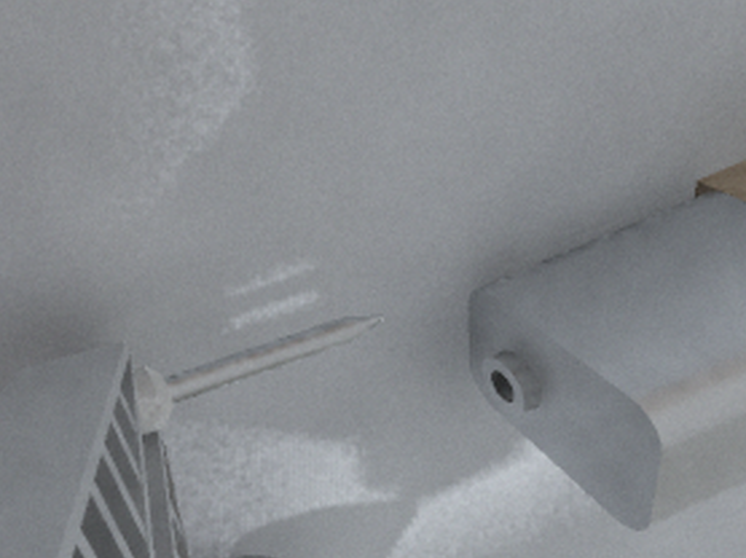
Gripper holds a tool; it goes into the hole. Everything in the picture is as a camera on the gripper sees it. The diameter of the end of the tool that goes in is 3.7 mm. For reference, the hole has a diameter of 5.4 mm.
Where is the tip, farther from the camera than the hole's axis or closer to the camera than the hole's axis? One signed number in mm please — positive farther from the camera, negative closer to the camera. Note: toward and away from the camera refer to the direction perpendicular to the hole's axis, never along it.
-18.2
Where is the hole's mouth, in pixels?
(502, 386)
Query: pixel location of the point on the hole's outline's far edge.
(494, 388)
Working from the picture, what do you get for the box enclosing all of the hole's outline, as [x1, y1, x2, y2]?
[491, 370, 514, 402]
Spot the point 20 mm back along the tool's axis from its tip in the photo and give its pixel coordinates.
(251, 362)
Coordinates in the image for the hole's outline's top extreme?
(493, 370)
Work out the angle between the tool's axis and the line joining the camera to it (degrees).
65
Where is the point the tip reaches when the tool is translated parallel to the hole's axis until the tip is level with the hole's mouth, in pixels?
(506, 266)
